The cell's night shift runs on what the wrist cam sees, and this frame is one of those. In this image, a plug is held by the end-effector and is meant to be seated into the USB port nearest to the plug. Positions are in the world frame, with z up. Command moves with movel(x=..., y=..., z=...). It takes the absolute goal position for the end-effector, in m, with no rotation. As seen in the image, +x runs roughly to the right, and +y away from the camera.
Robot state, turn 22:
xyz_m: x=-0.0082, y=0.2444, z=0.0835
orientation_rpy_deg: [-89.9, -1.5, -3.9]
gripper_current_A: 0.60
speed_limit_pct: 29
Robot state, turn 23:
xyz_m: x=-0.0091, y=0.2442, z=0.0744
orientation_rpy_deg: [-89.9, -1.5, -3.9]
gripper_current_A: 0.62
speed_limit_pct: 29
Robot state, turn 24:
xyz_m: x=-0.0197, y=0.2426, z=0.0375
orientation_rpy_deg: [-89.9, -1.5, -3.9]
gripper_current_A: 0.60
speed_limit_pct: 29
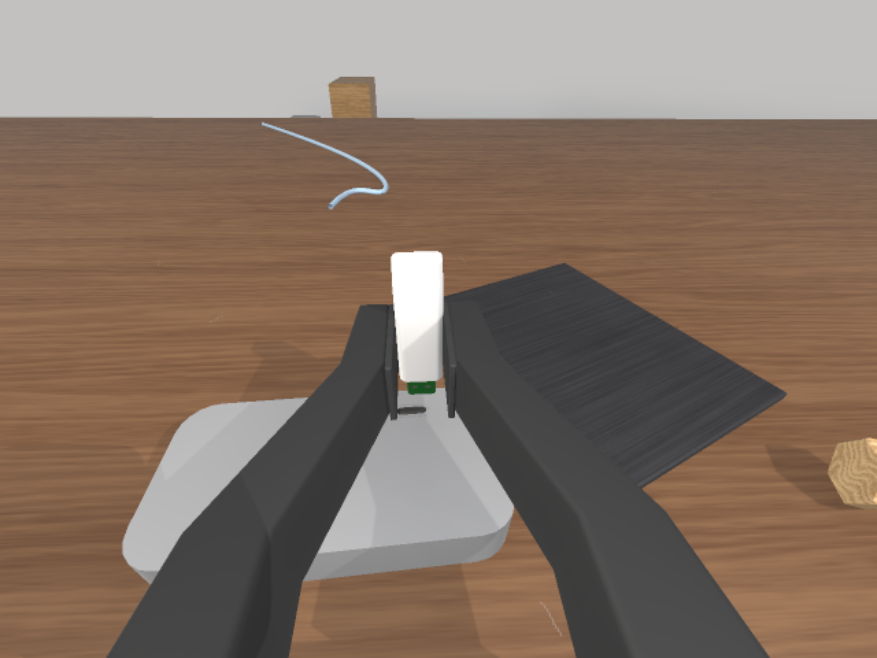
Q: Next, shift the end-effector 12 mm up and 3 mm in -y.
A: movel(x=-0.0197, y=0.2396, z=0.0495)
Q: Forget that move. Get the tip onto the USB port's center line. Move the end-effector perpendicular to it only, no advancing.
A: movel(x=-0.0230, y=0.2389, z=0.0375)
